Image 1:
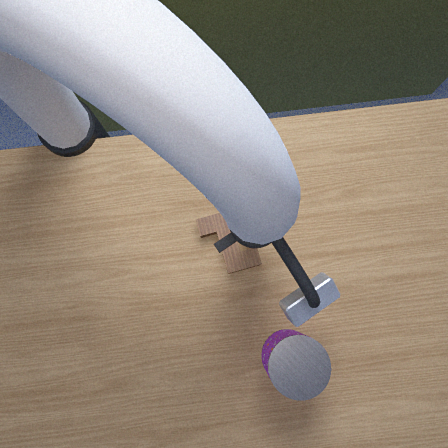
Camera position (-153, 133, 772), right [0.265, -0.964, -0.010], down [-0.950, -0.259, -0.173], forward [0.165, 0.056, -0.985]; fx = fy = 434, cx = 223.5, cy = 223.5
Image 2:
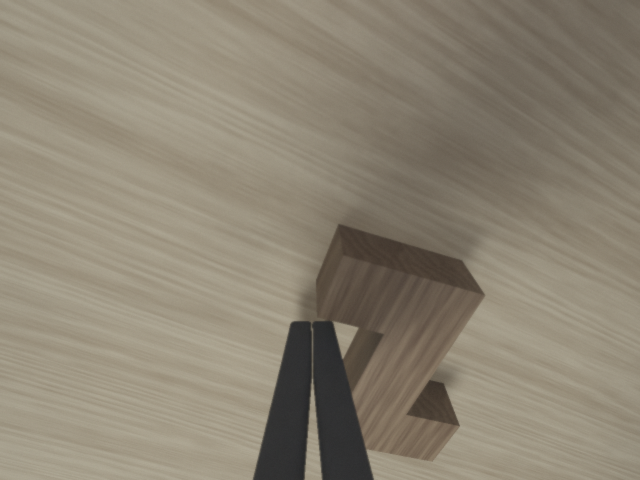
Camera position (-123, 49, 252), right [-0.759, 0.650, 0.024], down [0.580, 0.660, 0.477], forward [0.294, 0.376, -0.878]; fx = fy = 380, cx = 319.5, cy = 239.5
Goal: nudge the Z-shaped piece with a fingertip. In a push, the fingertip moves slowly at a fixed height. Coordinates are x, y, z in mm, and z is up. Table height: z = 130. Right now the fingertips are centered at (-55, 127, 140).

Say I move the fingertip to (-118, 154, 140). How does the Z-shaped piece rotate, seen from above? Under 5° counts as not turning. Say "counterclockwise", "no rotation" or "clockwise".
clockwise

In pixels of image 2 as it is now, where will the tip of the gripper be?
(488, 289)
